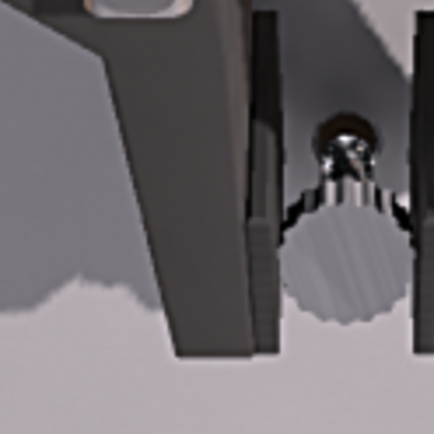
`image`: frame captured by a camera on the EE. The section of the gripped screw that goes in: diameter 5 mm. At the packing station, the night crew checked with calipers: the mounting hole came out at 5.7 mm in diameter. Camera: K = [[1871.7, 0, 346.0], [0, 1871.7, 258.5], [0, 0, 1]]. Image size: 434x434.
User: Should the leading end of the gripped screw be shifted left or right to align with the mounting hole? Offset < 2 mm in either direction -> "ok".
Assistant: ok
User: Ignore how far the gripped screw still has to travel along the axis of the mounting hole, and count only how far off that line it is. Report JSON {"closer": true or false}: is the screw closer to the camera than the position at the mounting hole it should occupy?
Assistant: {"closer": false}
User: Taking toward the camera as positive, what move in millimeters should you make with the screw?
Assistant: 1.5 mm
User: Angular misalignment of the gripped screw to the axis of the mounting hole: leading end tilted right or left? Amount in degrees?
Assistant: 0°
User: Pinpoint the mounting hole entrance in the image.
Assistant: [347, 143]
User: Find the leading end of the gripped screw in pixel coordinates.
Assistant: [346, 158]
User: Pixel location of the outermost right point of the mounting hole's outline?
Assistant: [377, 143]
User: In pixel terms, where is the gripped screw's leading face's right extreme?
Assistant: [372, 158]
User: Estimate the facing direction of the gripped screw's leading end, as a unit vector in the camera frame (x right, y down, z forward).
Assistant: [0.00, -0.48, 0.88]
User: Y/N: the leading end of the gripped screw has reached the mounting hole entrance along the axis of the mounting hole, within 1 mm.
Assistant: yes
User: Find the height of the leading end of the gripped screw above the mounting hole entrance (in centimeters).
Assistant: 0.02 cm
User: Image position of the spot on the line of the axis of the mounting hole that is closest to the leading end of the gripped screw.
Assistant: [347, 143]
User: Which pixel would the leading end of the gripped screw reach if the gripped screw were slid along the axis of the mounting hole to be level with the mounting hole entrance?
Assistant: [346, 157]
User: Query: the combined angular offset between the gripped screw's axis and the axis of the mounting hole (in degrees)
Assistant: 0°
